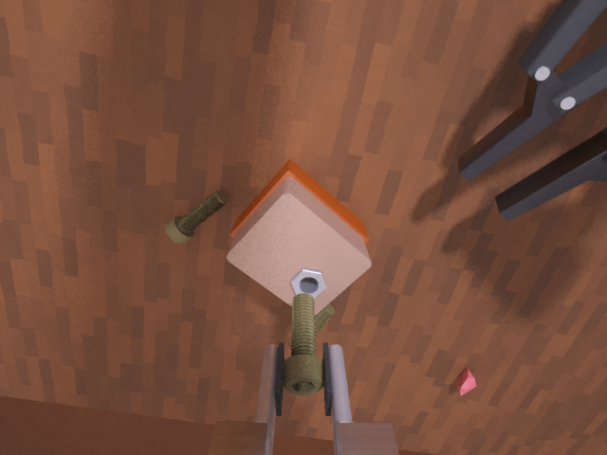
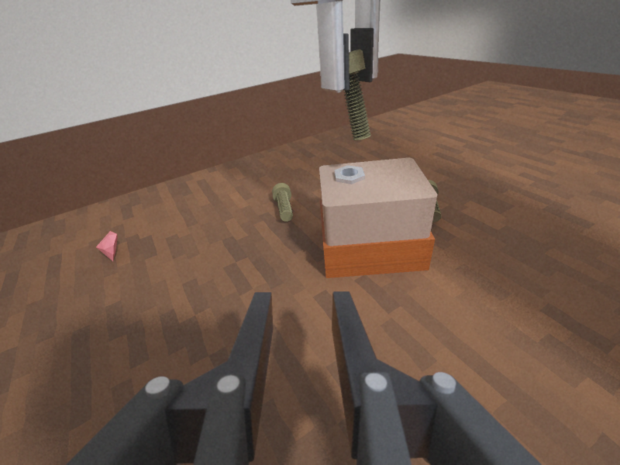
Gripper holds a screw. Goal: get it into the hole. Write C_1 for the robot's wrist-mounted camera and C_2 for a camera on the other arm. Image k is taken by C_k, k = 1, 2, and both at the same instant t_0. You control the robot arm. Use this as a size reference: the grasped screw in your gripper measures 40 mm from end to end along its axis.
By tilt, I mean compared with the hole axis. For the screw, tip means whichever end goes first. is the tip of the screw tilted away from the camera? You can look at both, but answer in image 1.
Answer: no
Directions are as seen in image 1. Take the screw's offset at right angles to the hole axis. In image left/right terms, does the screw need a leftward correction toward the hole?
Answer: No
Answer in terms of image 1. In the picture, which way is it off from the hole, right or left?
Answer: left
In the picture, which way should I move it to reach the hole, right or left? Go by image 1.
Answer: right
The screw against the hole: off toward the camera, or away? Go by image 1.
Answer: toward the camera
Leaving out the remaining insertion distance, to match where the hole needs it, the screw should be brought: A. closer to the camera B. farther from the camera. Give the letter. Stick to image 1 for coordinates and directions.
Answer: B
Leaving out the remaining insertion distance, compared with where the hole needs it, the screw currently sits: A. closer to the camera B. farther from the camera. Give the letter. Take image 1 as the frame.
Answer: A
